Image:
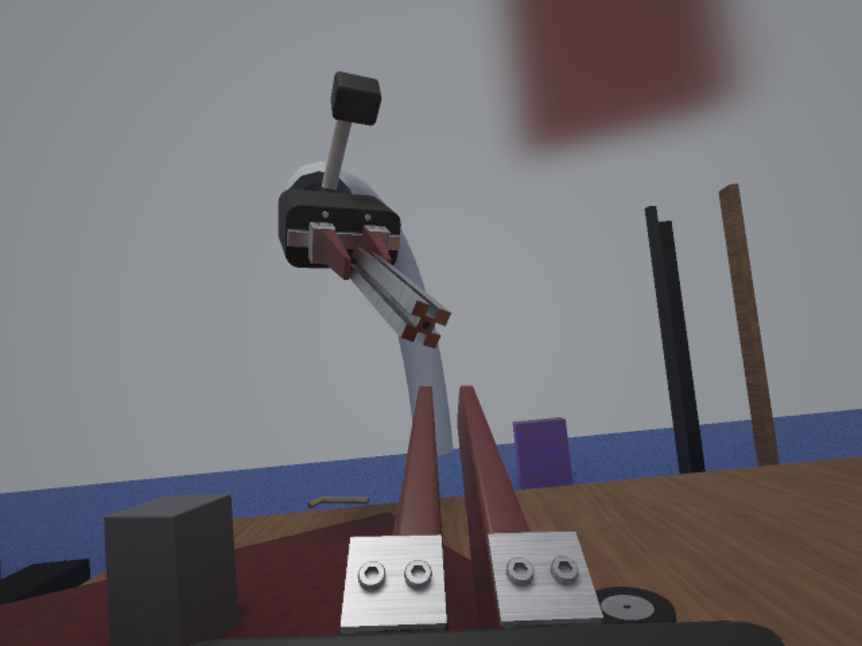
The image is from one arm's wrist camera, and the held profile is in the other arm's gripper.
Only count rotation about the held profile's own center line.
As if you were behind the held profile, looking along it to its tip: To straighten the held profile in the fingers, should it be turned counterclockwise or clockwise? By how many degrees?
clockwise, 19.1°
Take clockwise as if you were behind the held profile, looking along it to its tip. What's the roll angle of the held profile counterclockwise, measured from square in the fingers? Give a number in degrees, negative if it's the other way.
19.1
